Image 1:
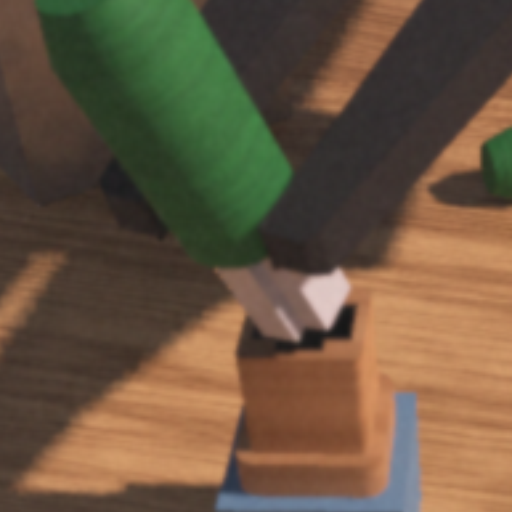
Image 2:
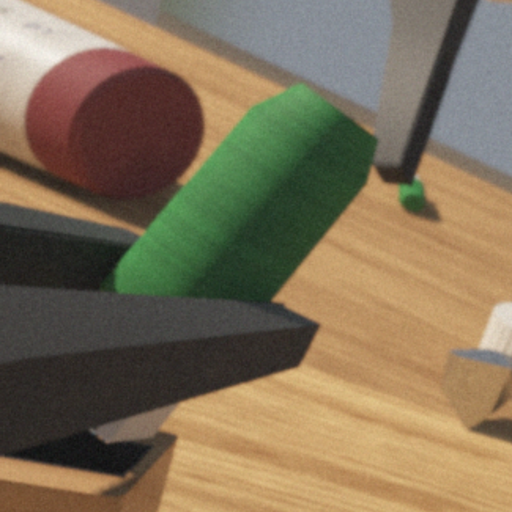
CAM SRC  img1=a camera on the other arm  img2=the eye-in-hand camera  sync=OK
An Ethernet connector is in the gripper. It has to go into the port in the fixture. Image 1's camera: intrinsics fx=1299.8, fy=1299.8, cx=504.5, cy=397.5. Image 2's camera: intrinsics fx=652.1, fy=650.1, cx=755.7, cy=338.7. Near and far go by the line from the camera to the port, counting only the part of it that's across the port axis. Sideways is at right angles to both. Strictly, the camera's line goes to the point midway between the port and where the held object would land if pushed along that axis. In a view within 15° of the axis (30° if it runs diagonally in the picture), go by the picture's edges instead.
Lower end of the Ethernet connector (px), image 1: x=301, y=304
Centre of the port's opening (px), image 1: x=305, y=321
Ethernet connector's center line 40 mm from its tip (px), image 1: x=137, y=57
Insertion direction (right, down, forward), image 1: [0.00, 0.75, 0.66]
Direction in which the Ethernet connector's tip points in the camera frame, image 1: [0.29, 0.56, 0.78]
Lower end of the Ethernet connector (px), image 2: x=90, y=415
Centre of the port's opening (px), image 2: x=76, y=450
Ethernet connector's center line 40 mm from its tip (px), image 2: x=294, y=168
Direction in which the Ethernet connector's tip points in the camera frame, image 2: [-0.58, 0.81, -0.10]
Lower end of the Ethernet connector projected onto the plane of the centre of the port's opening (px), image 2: x=84, y=442
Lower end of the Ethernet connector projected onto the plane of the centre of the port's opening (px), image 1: x=304, y=330

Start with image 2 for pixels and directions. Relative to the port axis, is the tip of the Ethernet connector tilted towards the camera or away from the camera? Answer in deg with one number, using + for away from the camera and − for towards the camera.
-7

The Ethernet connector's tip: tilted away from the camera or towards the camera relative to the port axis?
Towards

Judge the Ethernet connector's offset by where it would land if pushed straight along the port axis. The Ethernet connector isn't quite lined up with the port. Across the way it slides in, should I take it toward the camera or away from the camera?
toward

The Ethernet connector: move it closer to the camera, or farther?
Closer

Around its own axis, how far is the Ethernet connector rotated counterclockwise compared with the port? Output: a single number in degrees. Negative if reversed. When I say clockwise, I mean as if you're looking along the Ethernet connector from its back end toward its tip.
-23

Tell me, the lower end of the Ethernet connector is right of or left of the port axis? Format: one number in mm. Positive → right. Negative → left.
0.5
